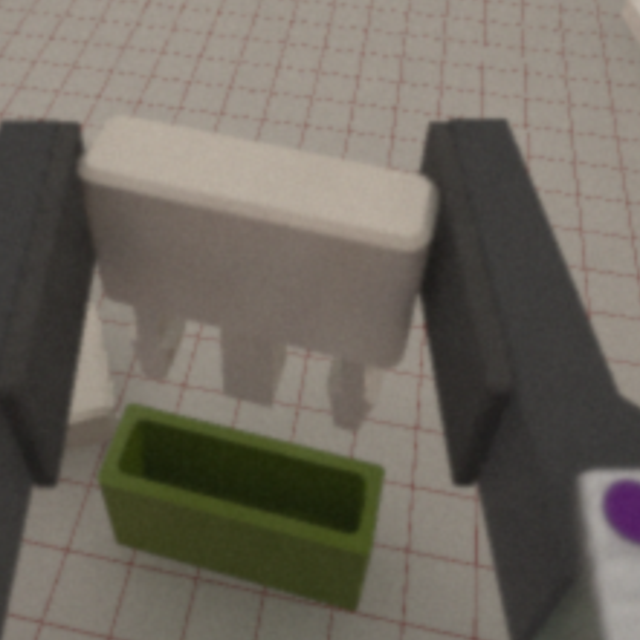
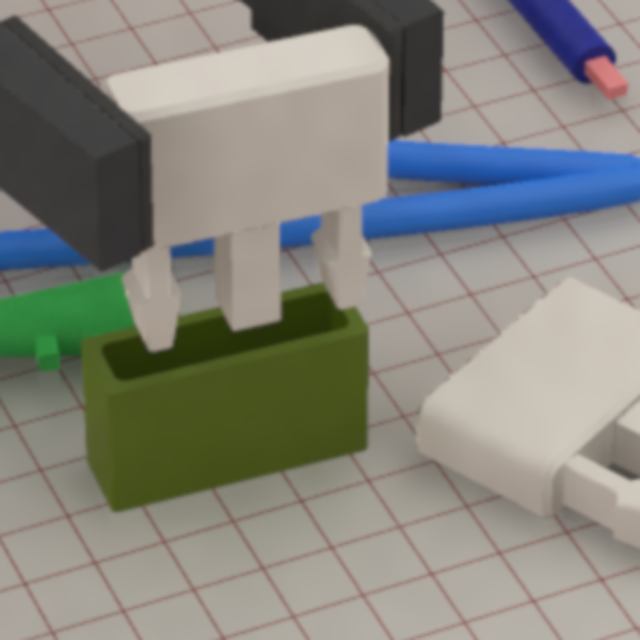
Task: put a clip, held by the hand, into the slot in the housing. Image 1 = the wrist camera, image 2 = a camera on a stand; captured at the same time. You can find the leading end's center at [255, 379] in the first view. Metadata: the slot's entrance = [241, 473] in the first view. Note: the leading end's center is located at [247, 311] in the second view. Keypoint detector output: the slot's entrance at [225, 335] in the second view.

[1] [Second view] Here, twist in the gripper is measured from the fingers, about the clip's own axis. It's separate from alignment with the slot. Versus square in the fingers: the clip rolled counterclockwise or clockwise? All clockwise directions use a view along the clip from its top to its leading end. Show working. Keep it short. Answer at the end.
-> Across its leading end, its midline runs from [141, 334] to [352, 287]
Square in the fingers, that would run from [155, 353] to [337, 269]
So it's rolled about 17° clockwise
Final answer: clockwise
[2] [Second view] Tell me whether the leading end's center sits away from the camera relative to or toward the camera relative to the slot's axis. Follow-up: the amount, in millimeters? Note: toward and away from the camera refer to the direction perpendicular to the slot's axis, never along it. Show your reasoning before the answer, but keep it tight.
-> The second view: leading end at [247, 311], slot at [225, 335]
The first view: leading end at [255, 379], slot at [241, 473]
Let g be the gap along the axis, d the offset away from the second view's camera, and s the offset to the right in the second view
s ≈ 3.1 mm
In the second view it looks 3.4 mm out along the axis: 0.76 g + 0.65 d = 3.4
In the first view it looks 12.3 mm out along the axis: 0.42 g - 0.73 d + 0.54 s = 12.3
Solving: g = 11.3 mm, d = -8.0 mm
Final answer: toward, 8.0 mm
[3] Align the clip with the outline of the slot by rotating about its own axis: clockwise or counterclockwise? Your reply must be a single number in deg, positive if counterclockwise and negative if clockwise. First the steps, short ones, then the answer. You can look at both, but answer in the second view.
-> Across its leading end, its midline runs from [141, 334] to [352, 287]
Matched to the slot, that would run from [142, 336] to [351, 286]
So it's rolled about 1° clockwise
Final answer: 1
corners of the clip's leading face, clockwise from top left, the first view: [161, 329], [369, 382], [358, 433], [141, 375]
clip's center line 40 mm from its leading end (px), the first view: [254, 183]
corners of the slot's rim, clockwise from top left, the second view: [97, 345], [330, 289], [352, 326], [117, 383]
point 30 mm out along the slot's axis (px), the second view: [223, 169]
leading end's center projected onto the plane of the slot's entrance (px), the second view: [248, 372]
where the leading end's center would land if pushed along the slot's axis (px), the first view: [255, 418]
